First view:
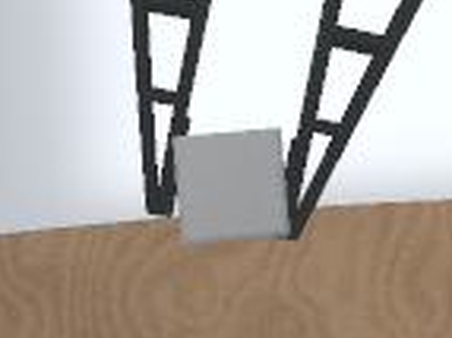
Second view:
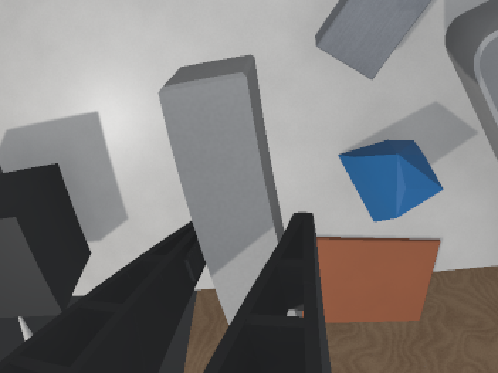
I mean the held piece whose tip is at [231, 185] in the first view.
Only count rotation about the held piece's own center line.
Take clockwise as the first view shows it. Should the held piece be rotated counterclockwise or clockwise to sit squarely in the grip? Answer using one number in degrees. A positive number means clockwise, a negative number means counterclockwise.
15.9
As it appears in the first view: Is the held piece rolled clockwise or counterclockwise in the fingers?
counterclockwise
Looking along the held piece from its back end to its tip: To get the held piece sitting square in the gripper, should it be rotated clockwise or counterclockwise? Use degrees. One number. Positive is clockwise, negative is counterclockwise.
-15.9
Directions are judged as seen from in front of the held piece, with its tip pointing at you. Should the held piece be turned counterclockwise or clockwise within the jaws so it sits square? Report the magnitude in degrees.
clockwise, 15.9°
